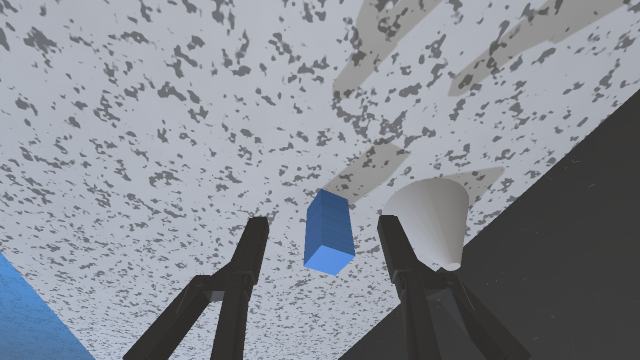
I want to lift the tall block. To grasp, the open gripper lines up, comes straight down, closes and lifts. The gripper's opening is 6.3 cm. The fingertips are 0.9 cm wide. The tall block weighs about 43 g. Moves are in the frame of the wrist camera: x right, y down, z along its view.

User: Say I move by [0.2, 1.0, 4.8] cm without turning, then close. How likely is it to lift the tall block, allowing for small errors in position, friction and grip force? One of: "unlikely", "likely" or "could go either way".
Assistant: could go either way
